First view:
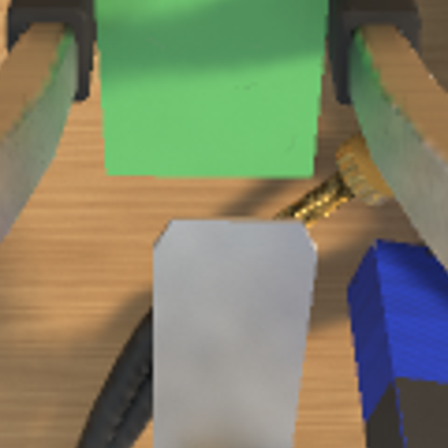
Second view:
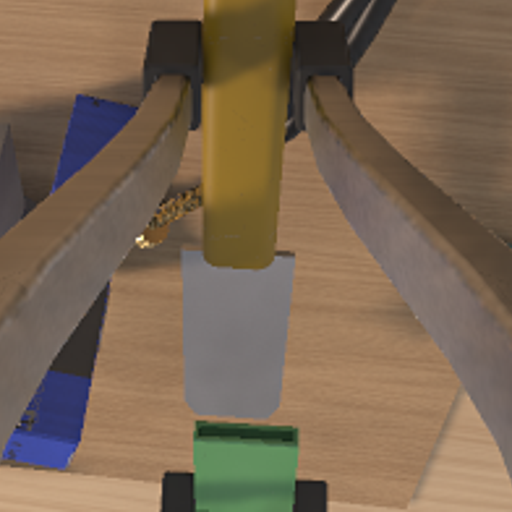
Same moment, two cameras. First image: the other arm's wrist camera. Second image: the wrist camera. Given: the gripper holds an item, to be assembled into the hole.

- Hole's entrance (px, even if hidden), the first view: (208, 161)
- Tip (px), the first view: (236, 219)
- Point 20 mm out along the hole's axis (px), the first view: (207, 242)
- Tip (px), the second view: (231, 415)
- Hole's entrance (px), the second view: (246, 433)
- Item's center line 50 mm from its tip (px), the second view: (236, 312)
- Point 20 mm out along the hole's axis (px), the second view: (247, 397)
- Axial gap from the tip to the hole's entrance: 12 mm
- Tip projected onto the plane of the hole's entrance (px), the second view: (231, 436)
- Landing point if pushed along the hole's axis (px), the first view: (238, 169)
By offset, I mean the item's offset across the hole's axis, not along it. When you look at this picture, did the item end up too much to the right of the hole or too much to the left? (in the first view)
right
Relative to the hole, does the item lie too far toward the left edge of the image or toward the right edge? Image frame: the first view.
It lies too far toward the right edge.
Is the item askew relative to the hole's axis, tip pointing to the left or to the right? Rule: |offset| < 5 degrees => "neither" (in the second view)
neither
